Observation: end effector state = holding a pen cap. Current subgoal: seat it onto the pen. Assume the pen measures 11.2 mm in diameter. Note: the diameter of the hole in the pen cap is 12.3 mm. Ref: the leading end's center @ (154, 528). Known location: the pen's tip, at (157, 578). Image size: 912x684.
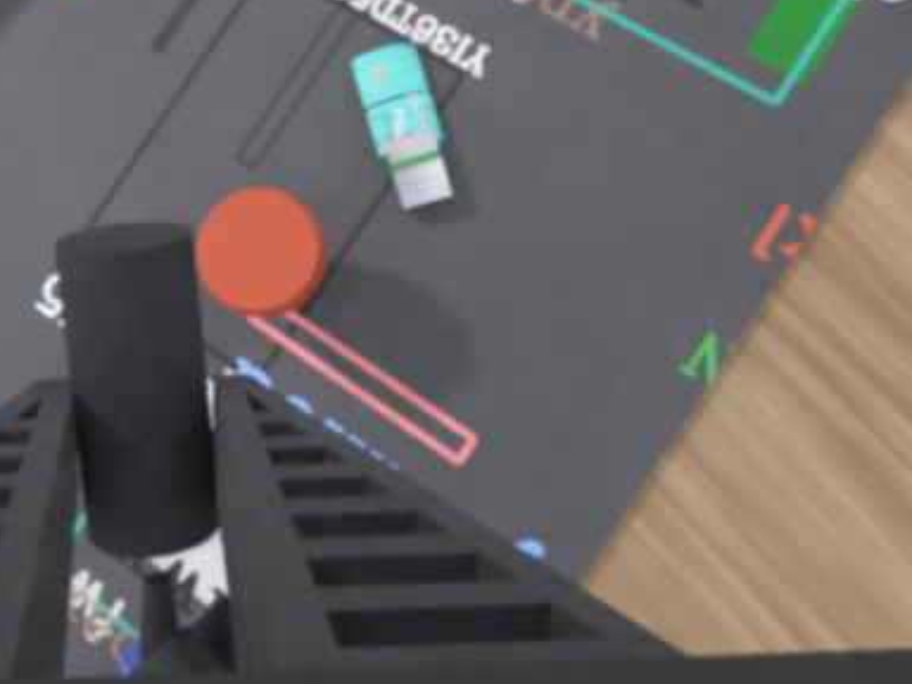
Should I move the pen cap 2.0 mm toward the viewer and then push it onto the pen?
Not yet. That move goes the wrong way. Tilt the pen cap's tail end 2° to the right, pivoting on its leading end. Move the pen cap 2.0 mm away from the viewer. Then push it straight on.
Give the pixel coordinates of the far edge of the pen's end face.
(156, 572)
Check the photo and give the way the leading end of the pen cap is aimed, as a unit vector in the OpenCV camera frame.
[0.10, 0.98, 0.15]
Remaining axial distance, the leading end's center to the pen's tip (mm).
7.4 mm
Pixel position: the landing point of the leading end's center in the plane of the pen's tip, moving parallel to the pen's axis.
(157, 586)
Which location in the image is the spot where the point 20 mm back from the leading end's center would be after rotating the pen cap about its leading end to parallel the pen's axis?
(144, 369)
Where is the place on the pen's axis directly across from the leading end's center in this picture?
(153, 521)
